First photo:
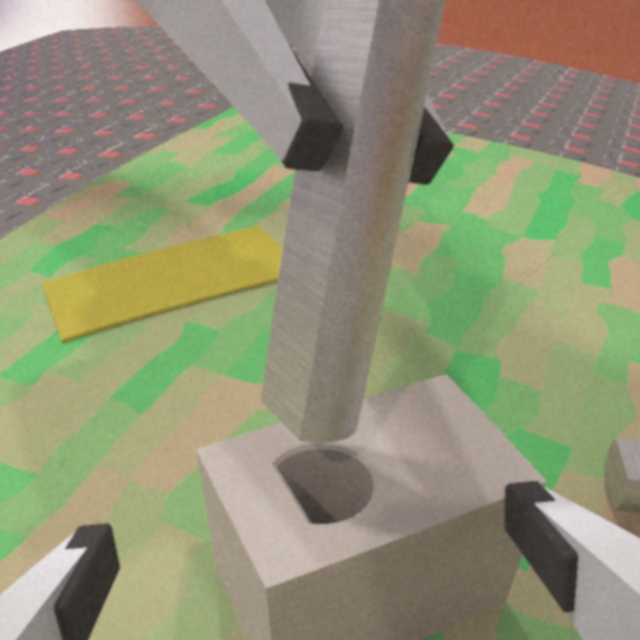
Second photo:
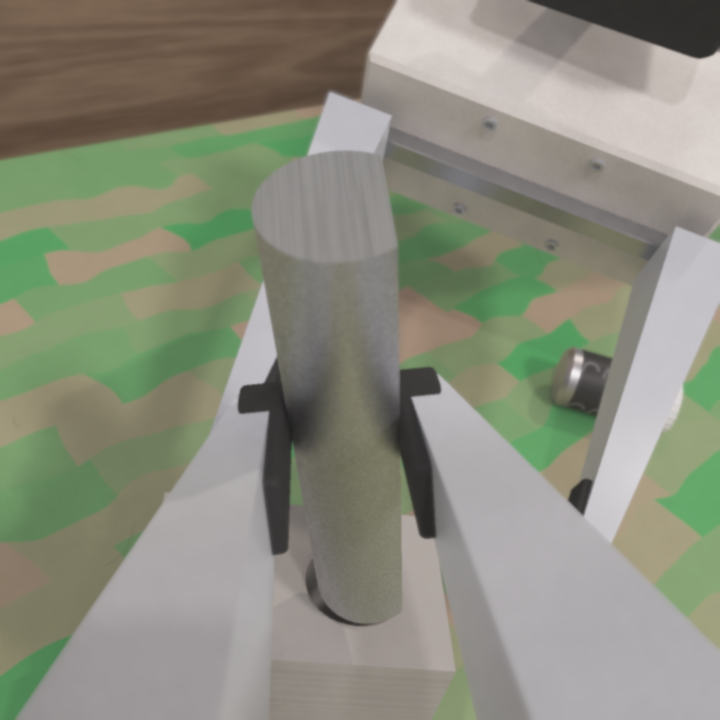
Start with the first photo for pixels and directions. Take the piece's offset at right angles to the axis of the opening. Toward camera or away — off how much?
7.1 mm away from the camera.
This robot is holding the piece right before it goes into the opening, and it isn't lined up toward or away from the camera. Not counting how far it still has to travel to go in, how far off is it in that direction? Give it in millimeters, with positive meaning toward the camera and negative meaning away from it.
-7.1 mm
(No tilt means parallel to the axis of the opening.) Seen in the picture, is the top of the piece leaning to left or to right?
right
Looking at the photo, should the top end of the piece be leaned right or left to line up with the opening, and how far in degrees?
Left, 9°
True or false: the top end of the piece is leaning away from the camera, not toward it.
True
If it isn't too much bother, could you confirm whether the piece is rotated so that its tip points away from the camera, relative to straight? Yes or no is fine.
No
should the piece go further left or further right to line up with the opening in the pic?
further right
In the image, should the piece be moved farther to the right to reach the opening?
Yes
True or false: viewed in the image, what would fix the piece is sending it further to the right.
True
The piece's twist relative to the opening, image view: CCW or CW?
CCW
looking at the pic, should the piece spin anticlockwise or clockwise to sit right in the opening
clockwise
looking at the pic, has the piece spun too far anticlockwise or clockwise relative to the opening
anticlockwise
